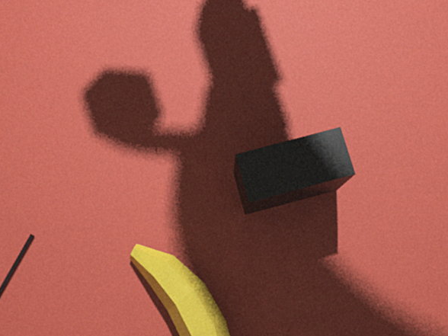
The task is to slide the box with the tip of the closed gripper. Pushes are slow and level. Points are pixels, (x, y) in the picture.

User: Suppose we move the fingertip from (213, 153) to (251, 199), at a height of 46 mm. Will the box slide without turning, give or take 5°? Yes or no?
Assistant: No
